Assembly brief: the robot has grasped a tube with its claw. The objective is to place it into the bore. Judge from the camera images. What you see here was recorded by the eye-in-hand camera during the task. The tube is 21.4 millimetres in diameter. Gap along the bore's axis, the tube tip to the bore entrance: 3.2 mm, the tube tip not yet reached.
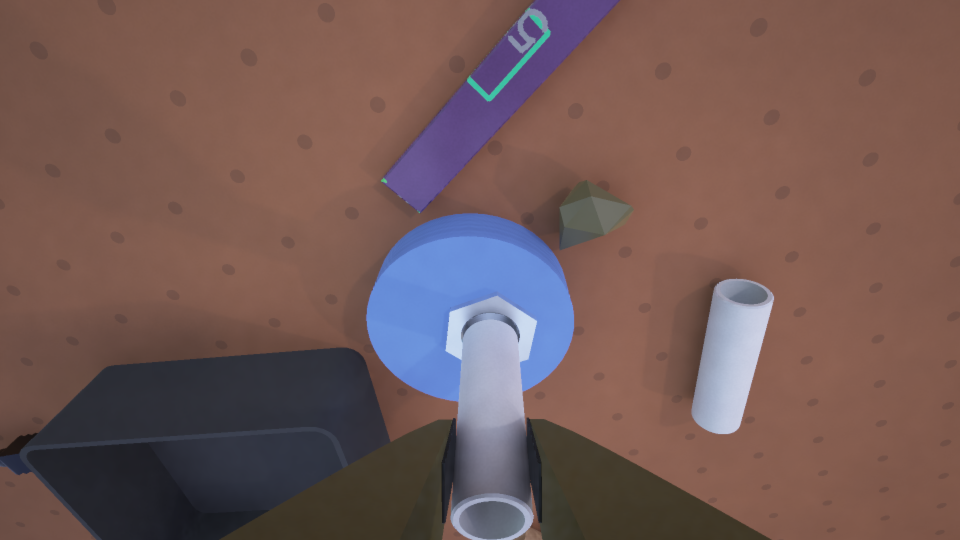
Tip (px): (490, 341)
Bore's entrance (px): (490, 336)
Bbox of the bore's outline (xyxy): [462, 314, 517, 357]
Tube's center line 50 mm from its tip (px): (491, 450)
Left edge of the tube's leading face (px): (462, 341)
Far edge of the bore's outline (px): (490, 357)
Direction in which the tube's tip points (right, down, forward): [0.00, -0.52, 0.86]
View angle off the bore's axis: 39°
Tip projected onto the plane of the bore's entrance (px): (490, 336)
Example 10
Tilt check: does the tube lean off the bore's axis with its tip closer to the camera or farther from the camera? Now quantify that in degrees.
0°
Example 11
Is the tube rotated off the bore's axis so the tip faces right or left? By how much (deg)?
0°
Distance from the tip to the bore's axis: 0.000 m
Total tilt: 0°
